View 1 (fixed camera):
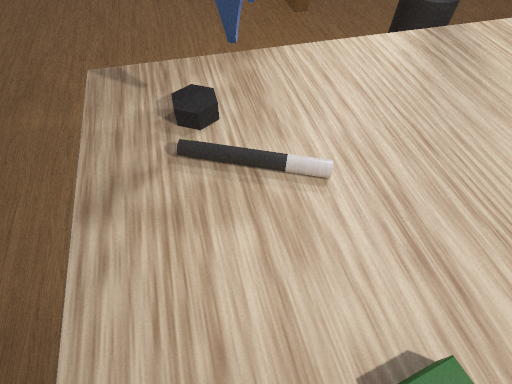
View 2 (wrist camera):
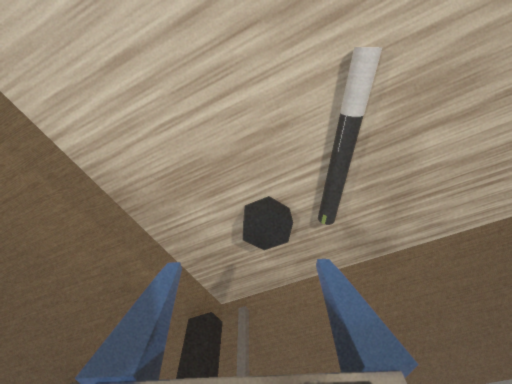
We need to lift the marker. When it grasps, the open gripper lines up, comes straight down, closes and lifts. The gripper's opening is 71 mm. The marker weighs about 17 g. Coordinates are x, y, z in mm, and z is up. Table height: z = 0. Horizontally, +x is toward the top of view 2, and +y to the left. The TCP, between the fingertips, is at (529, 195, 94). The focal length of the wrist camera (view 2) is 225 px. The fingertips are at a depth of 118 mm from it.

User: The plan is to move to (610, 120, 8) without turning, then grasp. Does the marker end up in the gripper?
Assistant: Yes.

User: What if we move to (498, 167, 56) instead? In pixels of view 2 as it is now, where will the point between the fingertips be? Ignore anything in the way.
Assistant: (287, 248)

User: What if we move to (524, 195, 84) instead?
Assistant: (249, 255)

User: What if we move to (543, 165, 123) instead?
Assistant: (326, 298)

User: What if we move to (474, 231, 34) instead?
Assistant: (208, 249)

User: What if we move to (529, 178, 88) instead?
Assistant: (279, 253)

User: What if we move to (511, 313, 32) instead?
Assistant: (98, 218)

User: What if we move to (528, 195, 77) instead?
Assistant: (249, 241)

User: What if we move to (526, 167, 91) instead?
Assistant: (300, 261)
